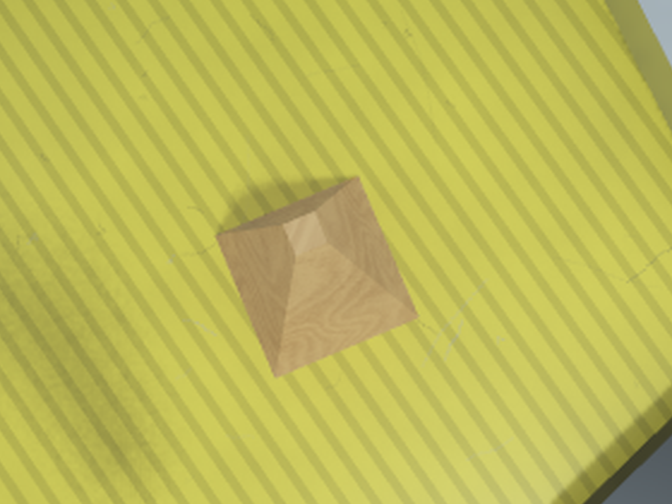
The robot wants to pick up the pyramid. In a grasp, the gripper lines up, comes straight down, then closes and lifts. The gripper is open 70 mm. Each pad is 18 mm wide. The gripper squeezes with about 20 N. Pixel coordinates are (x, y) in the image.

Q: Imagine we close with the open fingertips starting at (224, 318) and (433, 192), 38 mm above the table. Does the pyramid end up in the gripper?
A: Yes.
